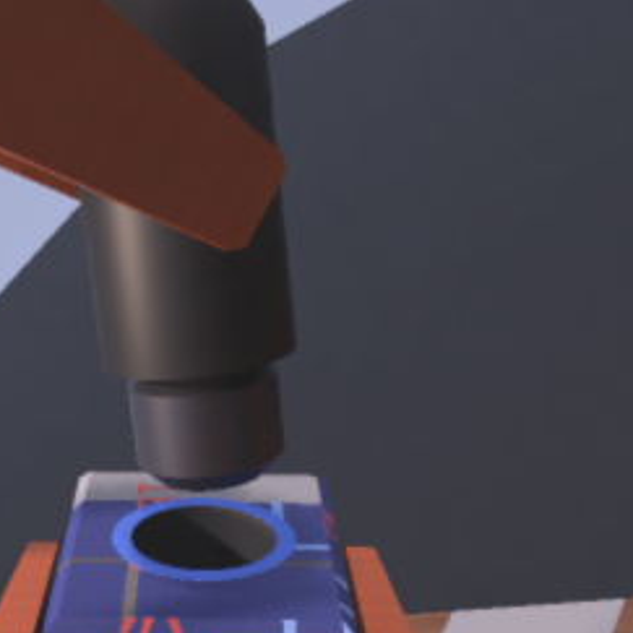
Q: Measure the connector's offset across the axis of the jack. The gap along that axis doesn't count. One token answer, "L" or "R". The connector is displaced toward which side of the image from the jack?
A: R
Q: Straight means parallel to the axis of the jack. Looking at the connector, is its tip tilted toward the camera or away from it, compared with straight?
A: toward
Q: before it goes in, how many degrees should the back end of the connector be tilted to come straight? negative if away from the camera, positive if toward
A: +5.4°
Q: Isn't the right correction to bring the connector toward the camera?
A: No
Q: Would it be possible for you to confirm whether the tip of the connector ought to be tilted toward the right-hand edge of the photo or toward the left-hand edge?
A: It ought to be tilted toward the left-hand edge.
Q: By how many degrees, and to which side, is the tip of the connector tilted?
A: 7.5° to the right
